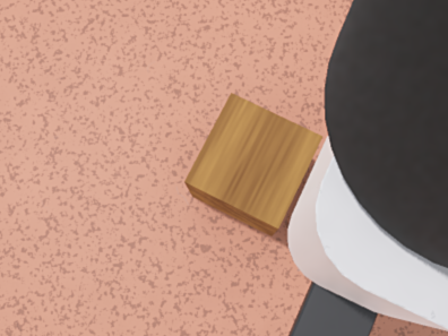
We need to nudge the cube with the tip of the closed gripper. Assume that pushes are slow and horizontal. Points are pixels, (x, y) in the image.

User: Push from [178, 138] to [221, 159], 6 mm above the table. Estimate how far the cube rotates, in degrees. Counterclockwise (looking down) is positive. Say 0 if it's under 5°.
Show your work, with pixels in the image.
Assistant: In the image, it goes mostly right.
The center of mass is at [252, 168]. Projected to the push's height, it's at [251, 174].
The push's line passes through the center of mass.
Pushing right, through the center of mass, slides it with almost no turn.
Answer: 0
